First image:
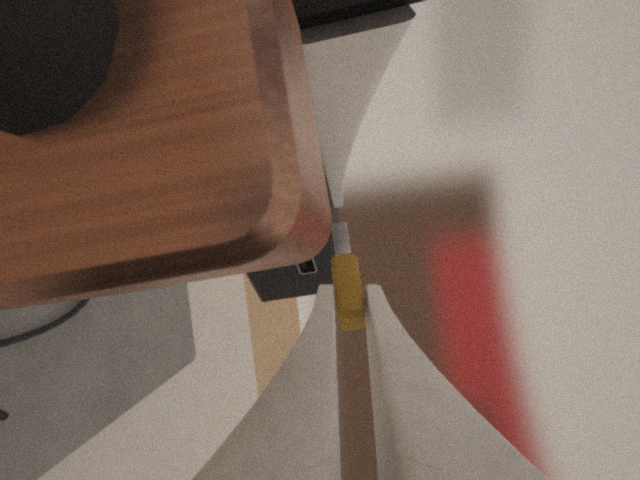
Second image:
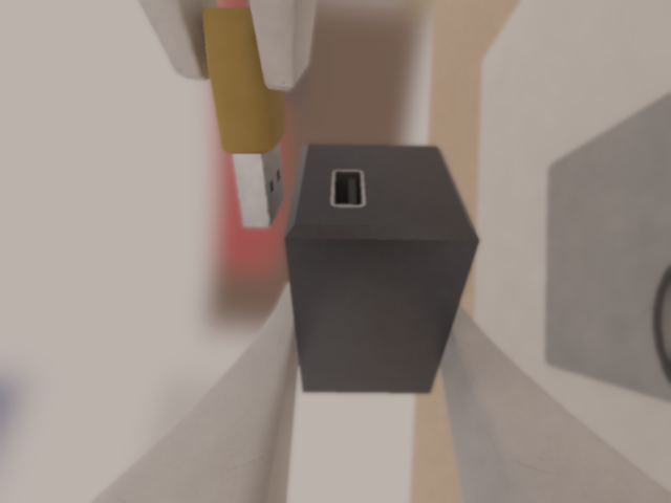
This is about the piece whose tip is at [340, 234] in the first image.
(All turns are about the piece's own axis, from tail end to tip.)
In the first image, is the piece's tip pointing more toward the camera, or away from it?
Away
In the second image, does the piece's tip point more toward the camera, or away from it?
Away
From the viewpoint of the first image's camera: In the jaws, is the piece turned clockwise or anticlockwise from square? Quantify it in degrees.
8° anticlockwise
